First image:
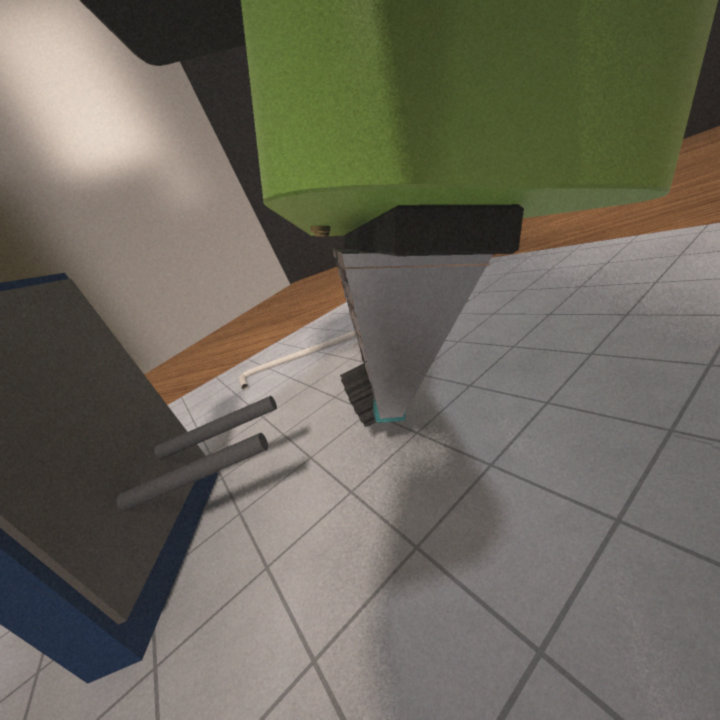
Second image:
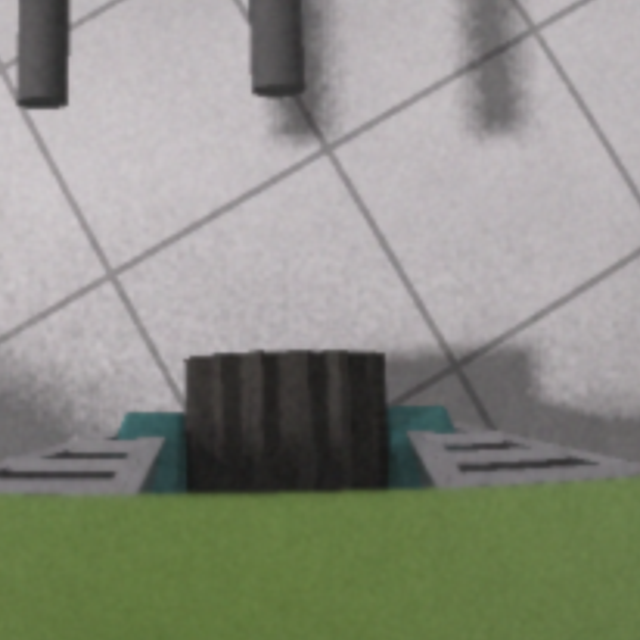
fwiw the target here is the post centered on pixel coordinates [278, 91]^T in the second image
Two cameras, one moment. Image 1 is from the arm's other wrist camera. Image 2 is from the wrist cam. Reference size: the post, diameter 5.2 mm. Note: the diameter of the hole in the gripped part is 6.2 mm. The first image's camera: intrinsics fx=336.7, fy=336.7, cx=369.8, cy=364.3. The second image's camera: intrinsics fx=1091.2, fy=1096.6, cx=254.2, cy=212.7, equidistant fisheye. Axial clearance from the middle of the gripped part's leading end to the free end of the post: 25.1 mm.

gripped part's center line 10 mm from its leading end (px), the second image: [286, 455]
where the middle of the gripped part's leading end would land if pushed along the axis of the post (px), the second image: [276, 118]
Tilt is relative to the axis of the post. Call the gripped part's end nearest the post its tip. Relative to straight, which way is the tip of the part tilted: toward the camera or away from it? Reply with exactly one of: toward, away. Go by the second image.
away
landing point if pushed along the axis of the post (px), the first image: [288, 428]
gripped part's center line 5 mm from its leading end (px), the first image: [366, 394]
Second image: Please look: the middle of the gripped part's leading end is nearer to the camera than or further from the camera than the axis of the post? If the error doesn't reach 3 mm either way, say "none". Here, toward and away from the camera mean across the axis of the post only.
further
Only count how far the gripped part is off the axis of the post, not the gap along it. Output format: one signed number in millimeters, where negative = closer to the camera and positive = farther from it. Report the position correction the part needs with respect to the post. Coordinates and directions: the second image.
-11.2
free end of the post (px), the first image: [273, 402]
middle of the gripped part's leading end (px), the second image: [284, 357]
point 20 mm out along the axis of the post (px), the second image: [285, 300]
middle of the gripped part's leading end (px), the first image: [353, 400]
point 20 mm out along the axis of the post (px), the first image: [326, 379]
